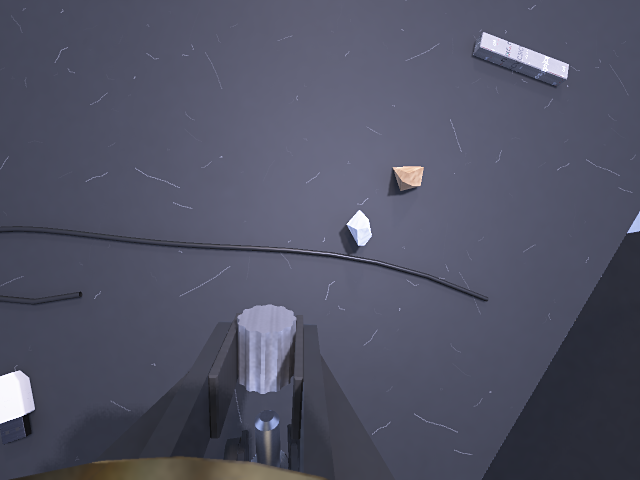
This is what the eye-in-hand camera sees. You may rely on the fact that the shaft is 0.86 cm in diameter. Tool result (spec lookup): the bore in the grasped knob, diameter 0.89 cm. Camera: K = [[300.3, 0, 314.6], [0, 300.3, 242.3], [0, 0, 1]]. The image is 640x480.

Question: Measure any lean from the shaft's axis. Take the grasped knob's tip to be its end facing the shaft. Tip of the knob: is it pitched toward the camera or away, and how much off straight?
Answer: Toward, 2°
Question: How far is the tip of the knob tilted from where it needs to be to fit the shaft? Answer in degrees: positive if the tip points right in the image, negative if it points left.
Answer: -3°
